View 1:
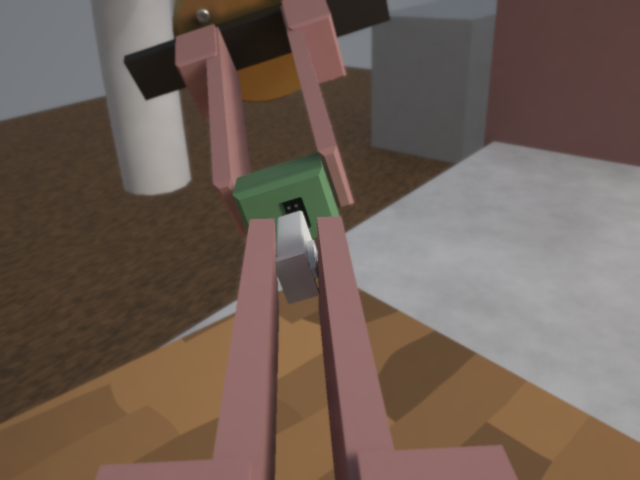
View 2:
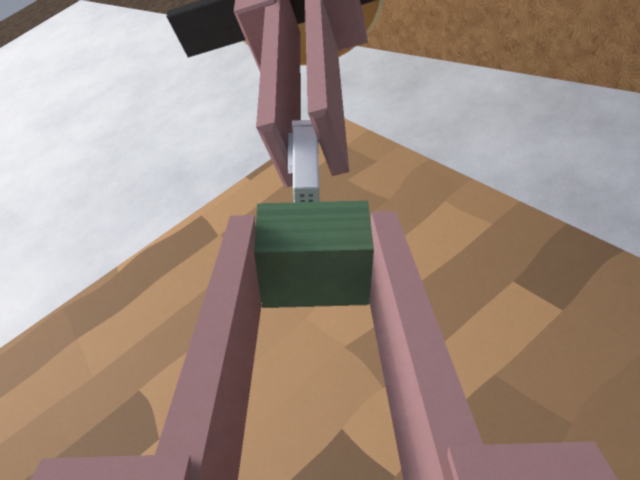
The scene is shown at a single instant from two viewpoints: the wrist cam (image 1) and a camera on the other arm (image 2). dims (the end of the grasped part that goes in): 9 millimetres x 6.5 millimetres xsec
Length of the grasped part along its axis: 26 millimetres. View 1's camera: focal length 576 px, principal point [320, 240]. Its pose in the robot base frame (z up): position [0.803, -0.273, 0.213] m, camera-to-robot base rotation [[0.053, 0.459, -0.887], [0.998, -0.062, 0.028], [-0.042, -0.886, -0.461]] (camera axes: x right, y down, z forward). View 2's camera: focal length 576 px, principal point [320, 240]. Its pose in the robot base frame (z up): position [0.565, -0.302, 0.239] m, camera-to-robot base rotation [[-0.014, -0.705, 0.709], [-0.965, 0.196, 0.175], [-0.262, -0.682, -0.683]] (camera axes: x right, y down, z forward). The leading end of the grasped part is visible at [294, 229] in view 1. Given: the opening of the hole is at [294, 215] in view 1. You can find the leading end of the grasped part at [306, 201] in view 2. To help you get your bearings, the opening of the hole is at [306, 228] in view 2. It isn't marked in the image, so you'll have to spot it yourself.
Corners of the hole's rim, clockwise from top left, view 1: [277, 203], [301, 196], [312, 227], [288, 234]
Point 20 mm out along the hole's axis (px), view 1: [295, 247]
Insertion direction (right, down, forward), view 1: [-0.05, -0.41, 0.91]
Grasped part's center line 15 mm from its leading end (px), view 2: [306, 162]
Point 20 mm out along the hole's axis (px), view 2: [305, 173]
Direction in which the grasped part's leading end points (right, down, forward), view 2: [0.03, 0.74, -0.67]
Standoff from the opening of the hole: 9.3 mm
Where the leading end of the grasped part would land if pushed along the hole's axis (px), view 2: [307, 228]
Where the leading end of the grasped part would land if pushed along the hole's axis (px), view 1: [294, 215]
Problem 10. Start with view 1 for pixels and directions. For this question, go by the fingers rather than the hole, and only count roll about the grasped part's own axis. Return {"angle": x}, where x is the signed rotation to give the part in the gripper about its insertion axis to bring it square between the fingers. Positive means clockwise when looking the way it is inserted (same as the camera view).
{"angle": 16}
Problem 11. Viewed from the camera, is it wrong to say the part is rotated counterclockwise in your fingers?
No
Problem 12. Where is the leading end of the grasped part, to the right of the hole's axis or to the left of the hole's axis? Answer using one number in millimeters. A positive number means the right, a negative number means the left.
-0.1
